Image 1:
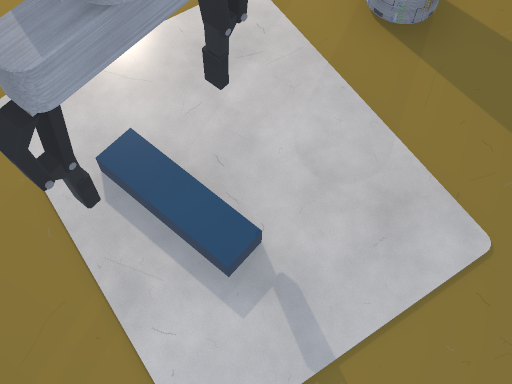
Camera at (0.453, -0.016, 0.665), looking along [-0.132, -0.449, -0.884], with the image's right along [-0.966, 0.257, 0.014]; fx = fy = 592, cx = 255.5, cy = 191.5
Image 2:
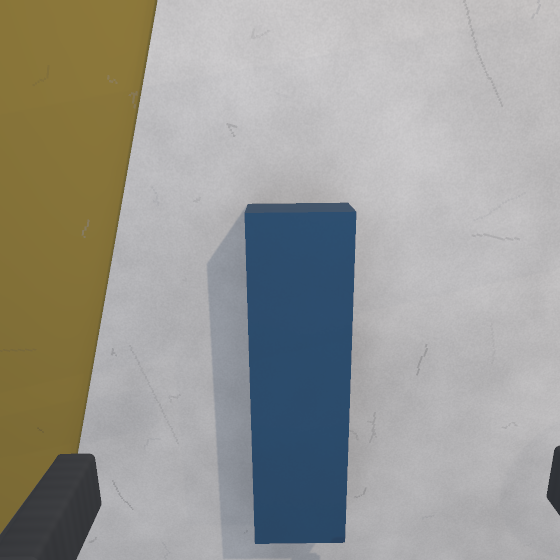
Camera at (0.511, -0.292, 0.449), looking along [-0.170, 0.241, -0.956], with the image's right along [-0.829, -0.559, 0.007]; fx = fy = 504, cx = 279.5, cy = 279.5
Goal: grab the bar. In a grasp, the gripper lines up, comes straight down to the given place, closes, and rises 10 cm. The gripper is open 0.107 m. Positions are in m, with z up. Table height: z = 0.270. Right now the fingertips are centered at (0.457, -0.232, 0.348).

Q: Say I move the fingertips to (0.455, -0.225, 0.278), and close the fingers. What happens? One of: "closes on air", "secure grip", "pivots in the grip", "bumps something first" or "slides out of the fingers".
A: secure grip
